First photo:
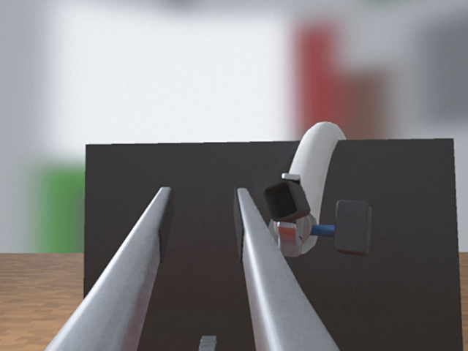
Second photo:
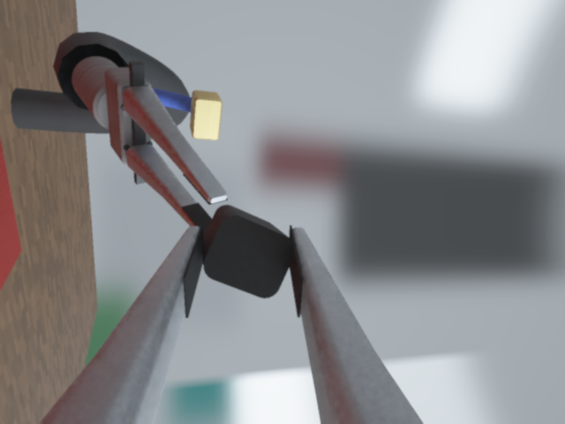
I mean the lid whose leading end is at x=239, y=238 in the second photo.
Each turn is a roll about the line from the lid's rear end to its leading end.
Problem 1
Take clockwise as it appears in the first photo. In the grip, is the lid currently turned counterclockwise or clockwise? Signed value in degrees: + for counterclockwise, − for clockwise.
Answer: 24
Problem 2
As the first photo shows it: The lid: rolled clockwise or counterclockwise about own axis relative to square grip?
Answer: Counterclockwise
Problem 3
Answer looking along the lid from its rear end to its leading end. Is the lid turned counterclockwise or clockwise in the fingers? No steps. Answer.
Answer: Clockwise
